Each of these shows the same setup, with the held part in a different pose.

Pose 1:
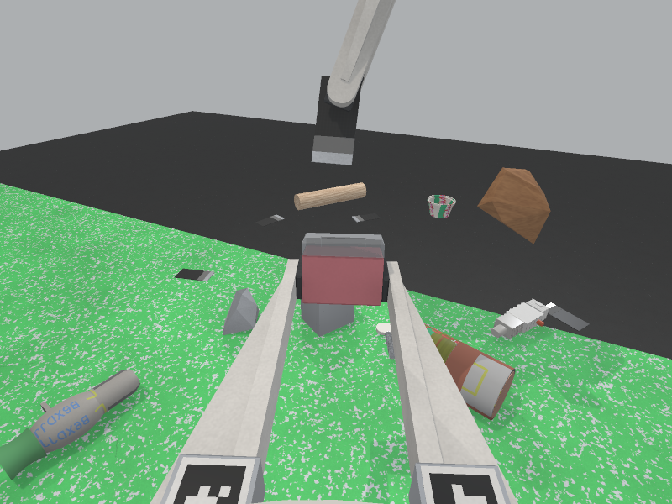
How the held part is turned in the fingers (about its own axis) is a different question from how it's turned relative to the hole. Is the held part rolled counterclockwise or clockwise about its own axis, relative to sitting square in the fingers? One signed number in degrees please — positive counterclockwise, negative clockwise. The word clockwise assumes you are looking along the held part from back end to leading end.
-12
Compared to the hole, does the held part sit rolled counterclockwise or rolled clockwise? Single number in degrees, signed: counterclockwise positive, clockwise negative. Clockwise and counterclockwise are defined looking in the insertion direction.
-12
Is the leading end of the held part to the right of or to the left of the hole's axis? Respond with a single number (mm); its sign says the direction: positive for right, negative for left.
-5
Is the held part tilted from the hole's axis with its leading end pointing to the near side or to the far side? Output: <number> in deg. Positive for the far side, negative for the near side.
-14
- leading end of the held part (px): (331, 163)
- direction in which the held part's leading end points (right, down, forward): [-0.12, 0.99, 0.05]

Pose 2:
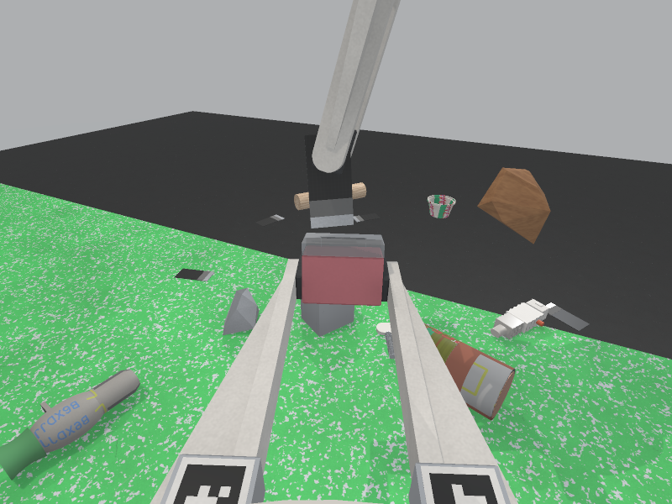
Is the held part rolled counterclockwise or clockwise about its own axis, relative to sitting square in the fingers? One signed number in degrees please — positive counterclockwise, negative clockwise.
20
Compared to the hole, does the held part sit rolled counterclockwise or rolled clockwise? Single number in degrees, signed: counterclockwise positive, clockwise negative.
11
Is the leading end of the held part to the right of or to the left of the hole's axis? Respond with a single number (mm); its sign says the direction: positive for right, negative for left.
-4
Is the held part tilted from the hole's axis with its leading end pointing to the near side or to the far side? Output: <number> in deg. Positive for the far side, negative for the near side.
1
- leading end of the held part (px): (332, 226)
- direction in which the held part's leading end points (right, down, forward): [0.05, 0.95, 0.30]

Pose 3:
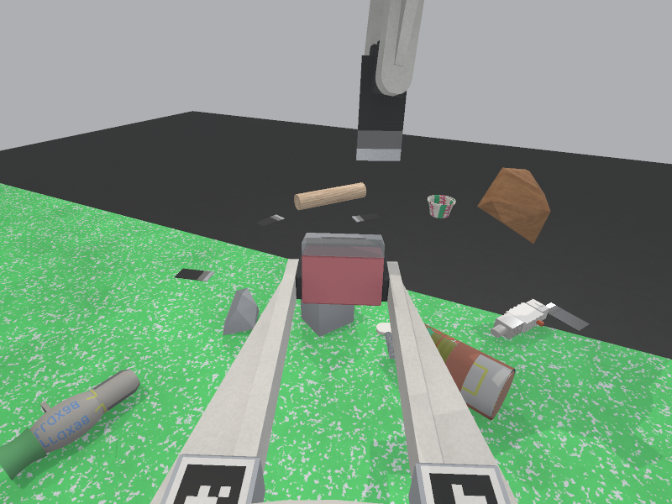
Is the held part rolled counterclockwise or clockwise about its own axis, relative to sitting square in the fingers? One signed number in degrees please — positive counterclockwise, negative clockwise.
-9
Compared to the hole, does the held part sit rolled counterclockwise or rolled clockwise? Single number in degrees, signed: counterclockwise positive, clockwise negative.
12
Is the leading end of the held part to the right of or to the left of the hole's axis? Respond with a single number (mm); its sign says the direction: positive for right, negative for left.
11
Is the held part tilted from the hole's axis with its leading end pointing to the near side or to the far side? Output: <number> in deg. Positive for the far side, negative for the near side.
7
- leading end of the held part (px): (378, 160)
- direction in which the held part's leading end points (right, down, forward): [-0.03, 0.92, 0.40]

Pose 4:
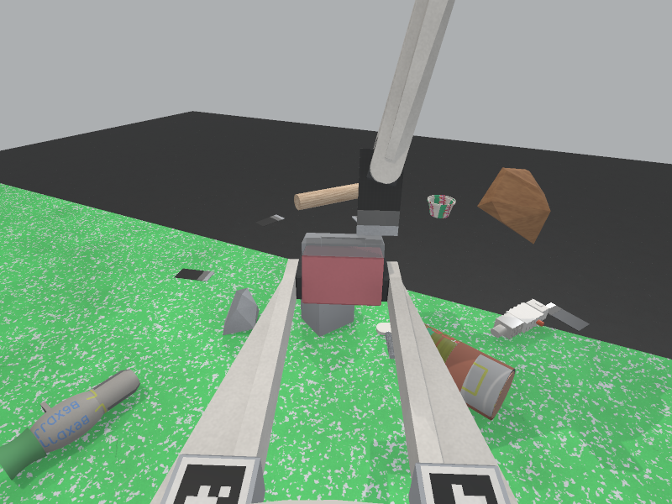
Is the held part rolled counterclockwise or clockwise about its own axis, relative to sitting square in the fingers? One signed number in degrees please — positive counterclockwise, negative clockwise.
0
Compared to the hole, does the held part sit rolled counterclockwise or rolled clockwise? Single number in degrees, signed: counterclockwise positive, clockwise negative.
0
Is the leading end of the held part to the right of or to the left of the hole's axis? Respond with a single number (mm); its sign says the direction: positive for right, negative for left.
13
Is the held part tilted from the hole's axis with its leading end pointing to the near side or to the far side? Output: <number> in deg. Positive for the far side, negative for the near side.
10
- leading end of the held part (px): (376, 234)
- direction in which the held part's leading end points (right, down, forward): [-0.02, 0.90, 0.45]

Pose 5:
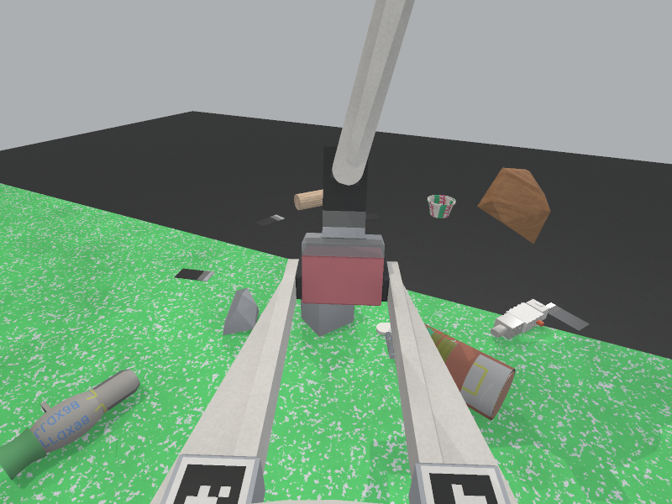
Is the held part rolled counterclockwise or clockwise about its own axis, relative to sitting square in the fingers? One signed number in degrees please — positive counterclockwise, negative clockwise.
0
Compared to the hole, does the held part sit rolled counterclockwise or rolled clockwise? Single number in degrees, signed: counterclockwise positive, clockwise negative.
0
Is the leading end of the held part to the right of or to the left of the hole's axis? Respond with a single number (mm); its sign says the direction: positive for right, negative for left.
0
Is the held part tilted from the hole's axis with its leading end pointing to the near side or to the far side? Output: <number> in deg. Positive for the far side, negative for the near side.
0
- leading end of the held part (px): (343, 237)
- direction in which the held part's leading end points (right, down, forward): [-0.02, 0.96, 0.28]

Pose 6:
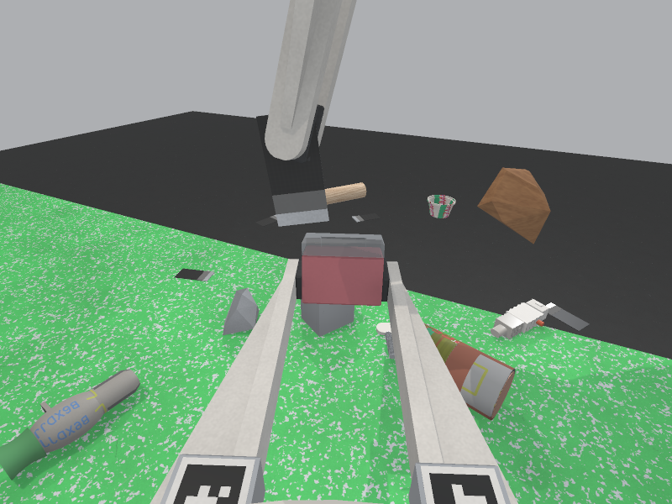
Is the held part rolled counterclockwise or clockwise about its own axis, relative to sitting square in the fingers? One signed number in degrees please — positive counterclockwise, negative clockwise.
13
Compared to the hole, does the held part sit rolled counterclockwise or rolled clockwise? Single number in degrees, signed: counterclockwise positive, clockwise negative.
1
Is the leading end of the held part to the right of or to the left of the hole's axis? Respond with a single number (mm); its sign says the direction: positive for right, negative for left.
-13
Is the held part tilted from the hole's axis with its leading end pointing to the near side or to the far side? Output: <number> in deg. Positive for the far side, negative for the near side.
11
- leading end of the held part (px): (303, 223)
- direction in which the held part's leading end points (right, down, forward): [0.12, 0.88, 0.46]
